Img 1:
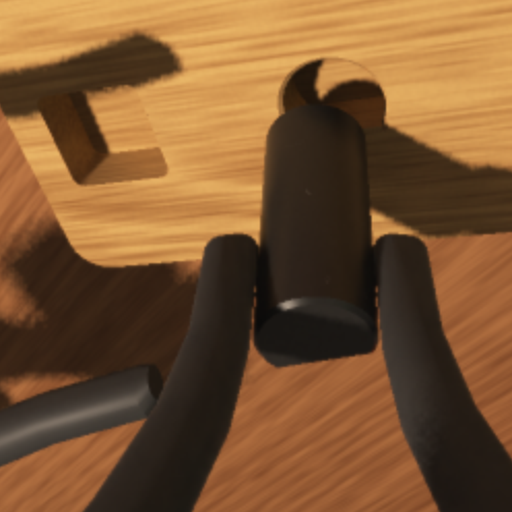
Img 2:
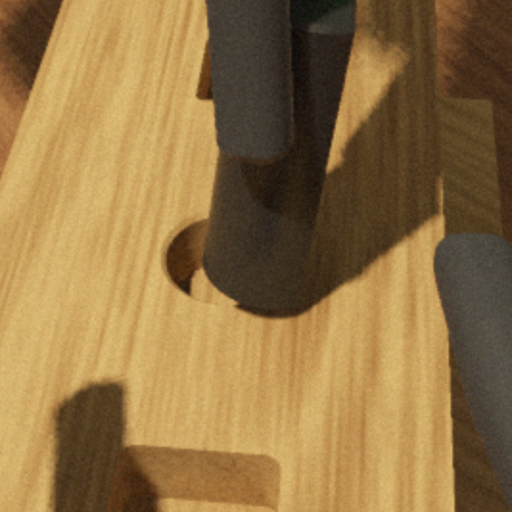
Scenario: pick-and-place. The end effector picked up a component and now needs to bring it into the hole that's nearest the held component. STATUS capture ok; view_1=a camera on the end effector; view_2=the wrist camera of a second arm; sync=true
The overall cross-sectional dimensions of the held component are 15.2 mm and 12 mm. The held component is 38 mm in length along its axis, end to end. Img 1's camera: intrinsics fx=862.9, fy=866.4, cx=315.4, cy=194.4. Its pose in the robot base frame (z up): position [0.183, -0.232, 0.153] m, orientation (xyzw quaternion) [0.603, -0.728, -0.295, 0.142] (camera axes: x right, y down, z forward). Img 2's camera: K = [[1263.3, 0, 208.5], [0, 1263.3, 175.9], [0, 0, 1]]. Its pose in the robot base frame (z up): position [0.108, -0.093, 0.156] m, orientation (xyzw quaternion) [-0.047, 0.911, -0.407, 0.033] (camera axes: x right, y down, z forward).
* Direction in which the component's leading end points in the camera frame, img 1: [0.00, -0.68, 0.74]
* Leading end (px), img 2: (264, 271)
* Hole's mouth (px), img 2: (228, 254)
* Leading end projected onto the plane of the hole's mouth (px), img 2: (264, 278)
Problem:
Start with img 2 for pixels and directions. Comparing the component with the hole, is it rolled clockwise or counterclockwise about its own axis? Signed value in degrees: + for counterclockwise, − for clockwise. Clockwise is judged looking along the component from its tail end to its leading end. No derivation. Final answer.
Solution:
0
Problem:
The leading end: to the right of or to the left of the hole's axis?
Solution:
Right
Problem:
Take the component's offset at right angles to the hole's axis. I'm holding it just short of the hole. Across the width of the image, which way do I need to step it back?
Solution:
To the left.
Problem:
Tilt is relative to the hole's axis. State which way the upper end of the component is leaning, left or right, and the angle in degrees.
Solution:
Right, 8 degrees
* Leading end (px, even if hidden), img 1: (315, 142)
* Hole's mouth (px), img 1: (333, 108)
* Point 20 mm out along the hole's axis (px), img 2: (226, 130)
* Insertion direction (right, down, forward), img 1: [0.15, -0.60, 0.79]
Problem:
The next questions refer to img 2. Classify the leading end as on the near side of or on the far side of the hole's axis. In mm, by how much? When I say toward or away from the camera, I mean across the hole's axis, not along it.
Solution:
Near side, 4.1 mm
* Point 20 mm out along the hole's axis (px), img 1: (313, 188)
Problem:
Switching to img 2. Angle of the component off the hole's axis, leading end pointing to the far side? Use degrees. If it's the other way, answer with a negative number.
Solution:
-6
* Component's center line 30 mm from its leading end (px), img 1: (315, 292)
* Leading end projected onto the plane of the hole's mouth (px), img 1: (317, 137)
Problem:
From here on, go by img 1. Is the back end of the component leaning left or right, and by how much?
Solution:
Right, 9°
